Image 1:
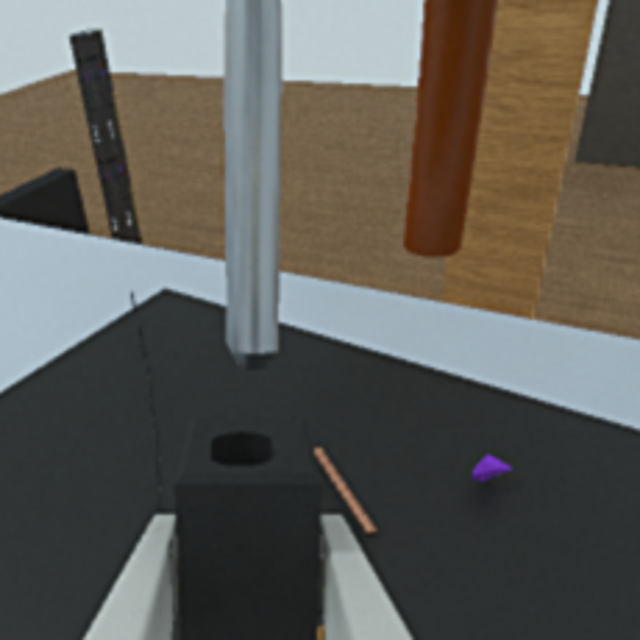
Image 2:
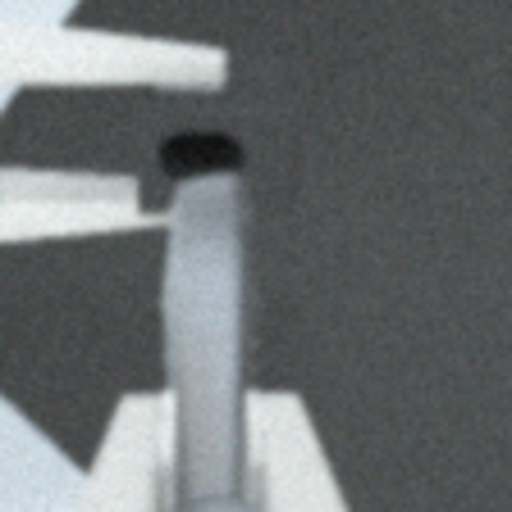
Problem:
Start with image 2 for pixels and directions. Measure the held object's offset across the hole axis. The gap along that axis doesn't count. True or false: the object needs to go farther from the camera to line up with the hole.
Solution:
False
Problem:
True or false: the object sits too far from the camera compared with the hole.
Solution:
True
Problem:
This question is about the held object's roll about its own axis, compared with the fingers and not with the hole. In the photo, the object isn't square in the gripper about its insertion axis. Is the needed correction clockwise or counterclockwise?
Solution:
Clockwise
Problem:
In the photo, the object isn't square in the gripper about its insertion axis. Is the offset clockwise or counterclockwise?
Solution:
Counterclockwise
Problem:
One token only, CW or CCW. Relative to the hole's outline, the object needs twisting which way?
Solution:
CW
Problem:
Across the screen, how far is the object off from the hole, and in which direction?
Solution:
2.4 mm to the right
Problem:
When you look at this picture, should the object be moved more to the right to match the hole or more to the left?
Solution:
left
